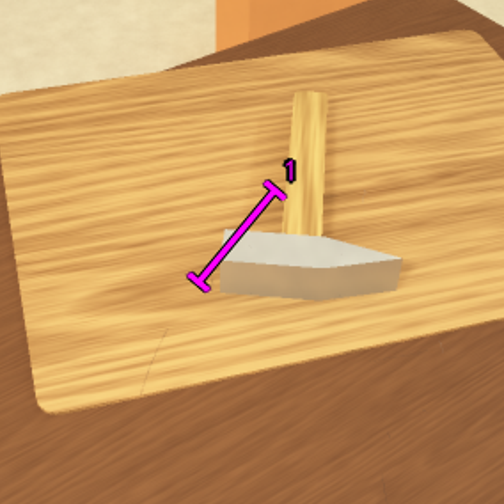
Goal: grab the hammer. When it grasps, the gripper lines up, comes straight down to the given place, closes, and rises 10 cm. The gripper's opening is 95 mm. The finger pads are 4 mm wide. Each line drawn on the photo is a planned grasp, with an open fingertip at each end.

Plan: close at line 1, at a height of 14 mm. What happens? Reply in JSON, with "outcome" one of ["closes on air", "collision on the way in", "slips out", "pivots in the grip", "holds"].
{"outcome": "slips out"}
